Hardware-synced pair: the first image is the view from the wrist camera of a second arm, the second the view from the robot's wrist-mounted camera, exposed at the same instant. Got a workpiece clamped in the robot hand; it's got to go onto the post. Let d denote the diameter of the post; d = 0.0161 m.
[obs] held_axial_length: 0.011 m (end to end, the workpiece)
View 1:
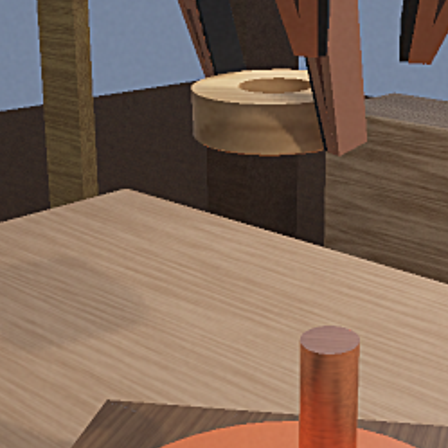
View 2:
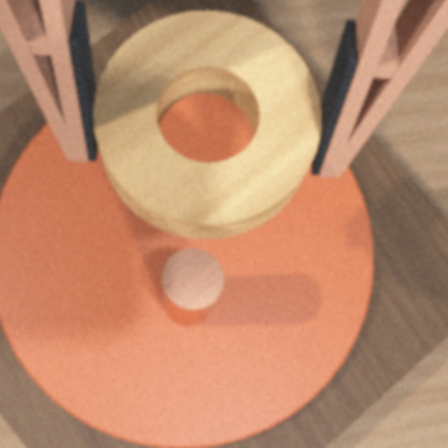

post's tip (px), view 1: [329, 339]
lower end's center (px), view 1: [277, 132]
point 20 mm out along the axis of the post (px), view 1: [331, 269]
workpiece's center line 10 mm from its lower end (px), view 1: [276, 90]
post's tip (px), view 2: [193, 278]
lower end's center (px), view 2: [205, 137]
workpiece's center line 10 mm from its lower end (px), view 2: [208, 116]
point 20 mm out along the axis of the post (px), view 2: [195, 266]
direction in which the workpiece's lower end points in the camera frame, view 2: [-0.05, 0.23, 0.97]
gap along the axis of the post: 60 mm
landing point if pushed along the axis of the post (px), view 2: [194, 211]
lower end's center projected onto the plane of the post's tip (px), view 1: [276, 361]
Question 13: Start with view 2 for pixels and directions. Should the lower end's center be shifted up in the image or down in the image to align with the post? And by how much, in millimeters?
down, 18 mm
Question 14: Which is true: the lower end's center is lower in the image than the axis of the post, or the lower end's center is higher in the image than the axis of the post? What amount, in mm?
higher, 18 mm
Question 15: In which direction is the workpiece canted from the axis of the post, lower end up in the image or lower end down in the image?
down
